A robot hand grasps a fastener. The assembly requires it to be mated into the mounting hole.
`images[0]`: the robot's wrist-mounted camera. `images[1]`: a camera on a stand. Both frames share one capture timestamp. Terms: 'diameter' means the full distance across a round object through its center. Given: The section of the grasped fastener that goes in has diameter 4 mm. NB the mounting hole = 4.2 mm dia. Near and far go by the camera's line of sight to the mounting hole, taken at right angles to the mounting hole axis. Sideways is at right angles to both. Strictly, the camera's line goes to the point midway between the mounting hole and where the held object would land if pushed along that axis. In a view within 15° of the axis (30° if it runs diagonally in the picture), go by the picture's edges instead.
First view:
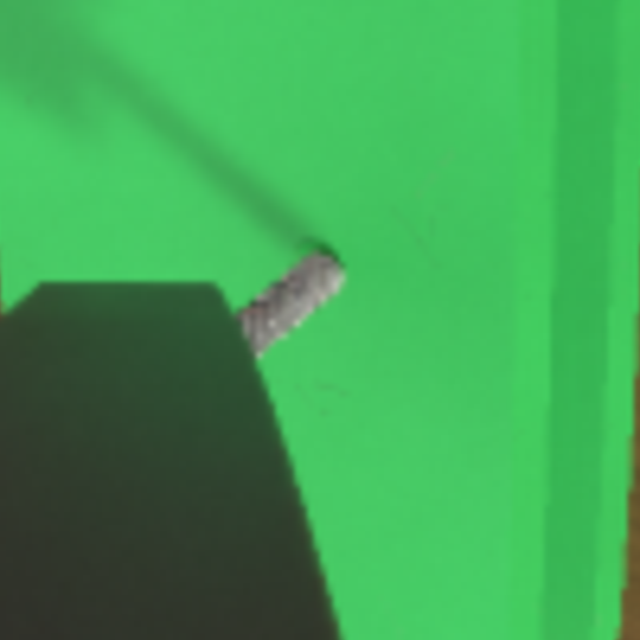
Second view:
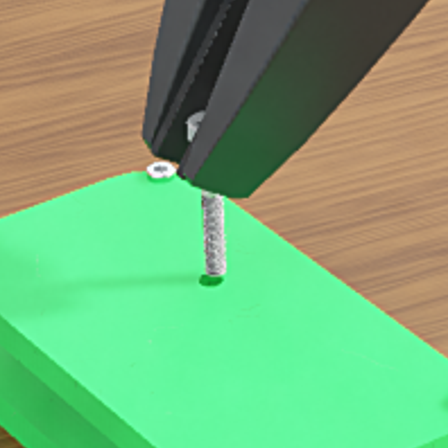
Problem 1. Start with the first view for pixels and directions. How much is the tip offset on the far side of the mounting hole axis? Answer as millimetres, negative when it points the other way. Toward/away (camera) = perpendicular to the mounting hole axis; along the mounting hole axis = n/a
-1.0
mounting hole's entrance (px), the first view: [318, 264]
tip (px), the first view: [322, 273]
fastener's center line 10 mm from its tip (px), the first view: [258, 325]
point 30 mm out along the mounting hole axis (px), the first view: [108, 432]
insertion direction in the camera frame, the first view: [0.54, -0.34, 0.77]
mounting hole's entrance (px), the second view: [210, 280]
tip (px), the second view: [215, 270]
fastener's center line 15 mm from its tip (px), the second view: [212, 200]
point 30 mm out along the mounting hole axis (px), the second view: [203, 136]
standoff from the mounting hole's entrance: 1.4 mm
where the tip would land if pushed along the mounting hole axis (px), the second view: [215, 277]
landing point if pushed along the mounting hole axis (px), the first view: [331, 266]

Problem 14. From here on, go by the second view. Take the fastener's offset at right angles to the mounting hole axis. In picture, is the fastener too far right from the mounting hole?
Yes

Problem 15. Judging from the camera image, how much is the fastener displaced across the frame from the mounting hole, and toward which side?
1.0 mm toward the right
